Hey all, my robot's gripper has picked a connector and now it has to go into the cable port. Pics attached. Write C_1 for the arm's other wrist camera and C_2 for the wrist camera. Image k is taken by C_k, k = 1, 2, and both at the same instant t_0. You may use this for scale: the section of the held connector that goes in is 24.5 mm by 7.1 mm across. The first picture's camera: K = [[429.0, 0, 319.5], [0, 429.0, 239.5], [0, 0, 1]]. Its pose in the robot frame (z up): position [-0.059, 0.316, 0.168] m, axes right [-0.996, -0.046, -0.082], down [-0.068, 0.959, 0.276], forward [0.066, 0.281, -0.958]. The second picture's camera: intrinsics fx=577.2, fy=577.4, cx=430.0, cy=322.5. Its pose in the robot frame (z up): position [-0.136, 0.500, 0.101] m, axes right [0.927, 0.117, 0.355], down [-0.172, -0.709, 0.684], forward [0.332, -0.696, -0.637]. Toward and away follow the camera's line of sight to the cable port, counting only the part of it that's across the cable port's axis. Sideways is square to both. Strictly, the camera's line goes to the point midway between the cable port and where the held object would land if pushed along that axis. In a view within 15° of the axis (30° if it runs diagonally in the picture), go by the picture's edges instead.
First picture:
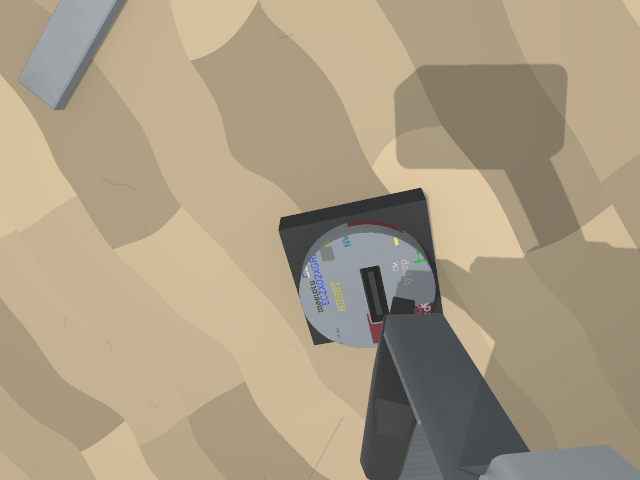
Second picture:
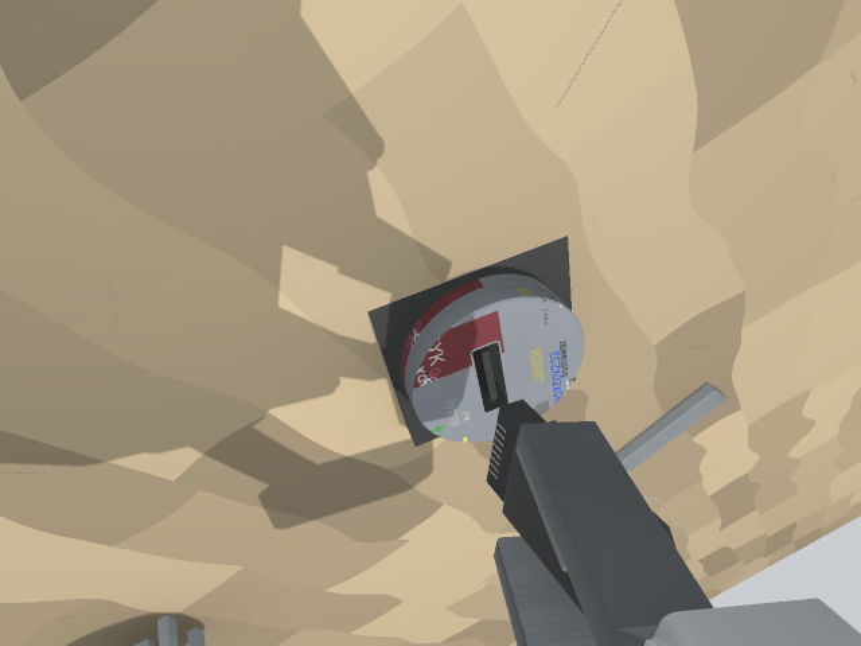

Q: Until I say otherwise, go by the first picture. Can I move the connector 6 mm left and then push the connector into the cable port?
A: Not yet. Tilt the connector's tail end 10° right, pivoting on its tip. Twist it 19° counterclockwise, as seen from its tail end. Then make that move, and slide it straight in.
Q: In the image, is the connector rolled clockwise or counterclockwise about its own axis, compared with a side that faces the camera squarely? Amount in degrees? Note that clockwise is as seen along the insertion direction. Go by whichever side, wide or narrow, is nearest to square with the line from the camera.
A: 6° clockwise
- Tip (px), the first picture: (397, 326)
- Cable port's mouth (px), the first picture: (375, 295)
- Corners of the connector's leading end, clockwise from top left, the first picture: (393, 295), (415, 300), (401, 355), (381, 351)
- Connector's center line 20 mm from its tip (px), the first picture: (393, 371)
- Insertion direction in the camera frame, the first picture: [0.04, -0.43, 0.90]
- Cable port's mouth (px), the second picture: (491, 378)
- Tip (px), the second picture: (503, 441)
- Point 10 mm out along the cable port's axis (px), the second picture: (506, 403)
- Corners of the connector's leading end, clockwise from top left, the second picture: (499, 405), (523, 398), (508, 473), (485, 481)
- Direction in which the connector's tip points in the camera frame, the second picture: [-0.48, -0.48, 0.74]
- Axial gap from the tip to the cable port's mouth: 21 mm
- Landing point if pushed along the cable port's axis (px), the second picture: (471, 386)
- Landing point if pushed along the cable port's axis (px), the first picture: (391, 293)
